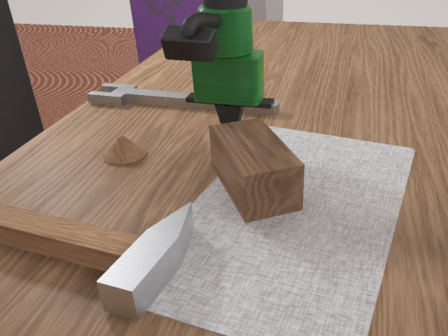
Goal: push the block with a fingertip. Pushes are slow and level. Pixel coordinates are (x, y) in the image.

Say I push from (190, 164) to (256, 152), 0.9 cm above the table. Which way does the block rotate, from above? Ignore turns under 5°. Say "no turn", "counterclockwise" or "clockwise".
clockwise

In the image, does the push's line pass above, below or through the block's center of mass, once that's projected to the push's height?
Above it

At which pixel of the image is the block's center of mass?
(253, 165)

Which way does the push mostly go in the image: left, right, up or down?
right
